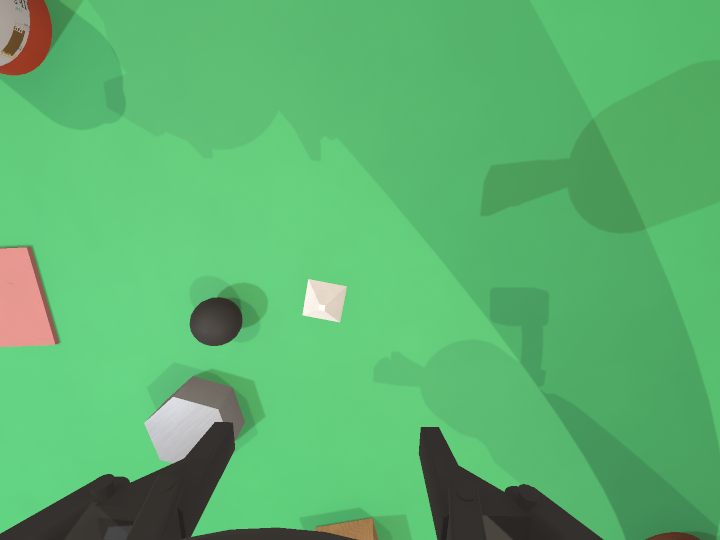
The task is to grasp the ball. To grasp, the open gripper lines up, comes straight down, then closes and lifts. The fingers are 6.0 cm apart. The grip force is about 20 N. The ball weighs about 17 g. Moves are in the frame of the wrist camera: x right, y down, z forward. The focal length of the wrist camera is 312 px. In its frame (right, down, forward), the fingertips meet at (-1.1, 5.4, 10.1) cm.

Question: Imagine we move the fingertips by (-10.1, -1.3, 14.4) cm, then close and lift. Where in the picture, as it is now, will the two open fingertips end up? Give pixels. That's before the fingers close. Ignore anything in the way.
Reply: (180, 321) and (256, 322)

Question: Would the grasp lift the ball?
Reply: Yes.

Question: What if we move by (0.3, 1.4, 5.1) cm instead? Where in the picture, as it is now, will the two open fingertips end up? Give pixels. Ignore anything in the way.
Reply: (282, 408) and (405, 411)

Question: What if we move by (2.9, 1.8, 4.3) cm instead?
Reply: (335, 425) and (465, 429)
